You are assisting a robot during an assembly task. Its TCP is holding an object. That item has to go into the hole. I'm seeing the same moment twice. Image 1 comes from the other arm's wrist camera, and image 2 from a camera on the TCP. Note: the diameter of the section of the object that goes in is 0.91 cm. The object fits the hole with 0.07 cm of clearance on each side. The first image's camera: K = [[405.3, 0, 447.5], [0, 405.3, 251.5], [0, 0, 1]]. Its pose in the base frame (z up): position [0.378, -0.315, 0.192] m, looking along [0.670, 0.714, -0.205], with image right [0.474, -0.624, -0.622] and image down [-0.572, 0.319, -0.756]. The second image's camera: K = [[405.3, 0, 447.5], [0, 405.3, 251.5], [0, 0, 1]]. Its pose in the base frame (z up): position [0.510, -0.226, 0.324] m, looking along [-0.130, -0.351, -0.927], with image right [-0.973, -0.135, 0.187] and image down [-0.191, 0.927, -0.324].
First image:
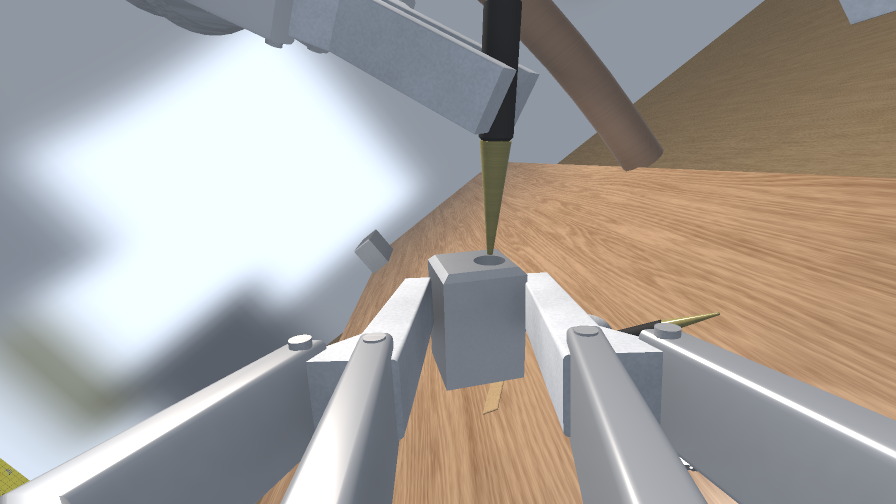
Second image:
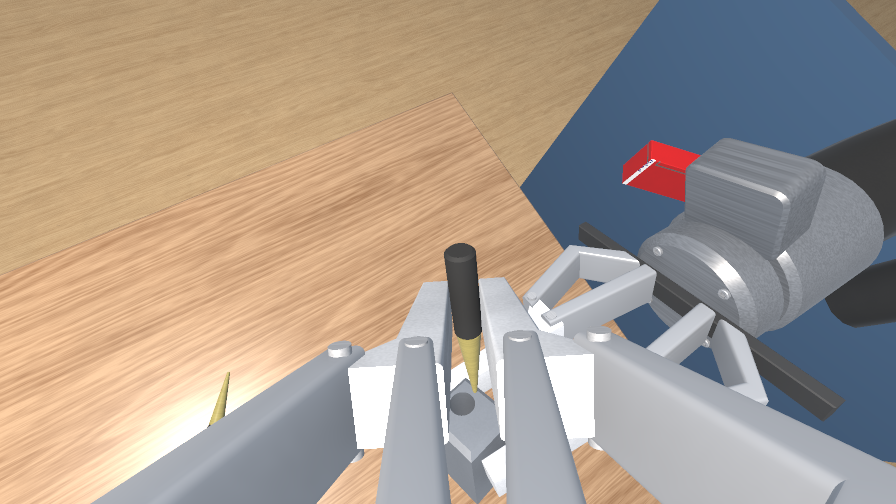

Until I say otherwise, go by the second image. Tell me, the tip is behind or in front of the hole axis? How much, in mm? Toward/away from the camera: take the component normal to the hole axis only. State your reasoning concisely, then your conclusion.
The second image: tip at (475, 390), hole at (462, 403)
The first image: tip at (489, 253), hole at (489, 260)
Let g be the gap along the axis, d the offset away from the second image's camera, and s the offset to the right in the second image
s ≈ 5.8 mm
In the second image it looks 4.0 mm out along the axis: 0.53 g + 0.85 d - 0.03 s = 4.0
In the first image it looks 2.0 mm out along the axis: 0.95 g - 0.11 d - 0.3 s = 2.0
Solving: g = 4.2 mm, d = 2.3 mm
Answer: 2.3 mm behind
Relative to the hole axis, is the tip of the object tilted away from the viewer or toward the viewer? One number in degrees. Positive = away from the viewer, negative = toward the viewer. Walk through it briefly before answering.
Tip at (475, 390)
50 mm back along its center line: (464, 297)
If it were straight, that would be at (465, 301)
The difference has a component of 5.0 px away from the viewer
At about 2.14 px/mm, that's 5.0 / 2.14 = 2.3 mm
Its tail end leans asin(2.3 / 50) = 3° that way, so its tip points toward the viewer
Answer: -3
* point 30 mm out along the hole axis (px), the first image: (489, 167)
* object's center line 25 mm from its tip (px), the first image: (494, 172)
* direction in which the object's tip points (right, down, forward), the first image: [-0.02, 0.95, 0.32]
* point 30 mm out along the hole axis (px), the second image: (455, 356)
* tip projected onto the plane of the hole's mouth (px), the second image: (475, 396)
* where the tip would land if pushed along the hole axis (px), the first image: (489, 266)
